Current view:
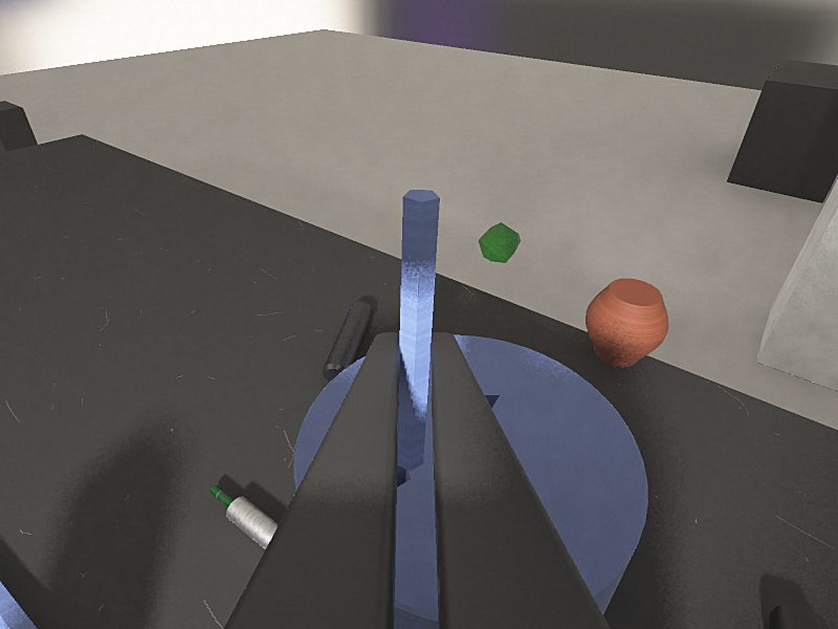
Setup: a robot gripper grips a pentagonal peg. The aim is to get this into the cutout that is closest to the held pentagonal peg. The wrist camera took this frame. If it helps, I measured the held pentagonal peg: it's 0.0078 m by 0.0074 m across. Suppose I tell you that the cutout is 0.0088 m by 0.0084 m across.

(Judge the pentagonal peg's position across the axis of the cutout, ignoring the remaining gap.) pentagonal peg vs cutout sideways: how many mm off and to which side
3.9 mm, right
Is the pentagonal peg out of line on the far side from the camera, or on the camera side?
On the camera side, 1.9 mm.
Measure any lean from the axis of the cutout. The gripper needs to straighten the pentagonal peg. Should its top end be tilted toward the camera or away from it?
toward
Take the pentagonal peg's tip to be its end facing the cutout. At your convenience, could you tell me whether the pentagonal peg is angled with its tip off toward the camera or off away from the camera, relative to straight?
Toward
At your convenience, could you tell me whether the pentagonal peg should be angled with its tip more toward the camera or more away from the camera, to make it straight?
Away
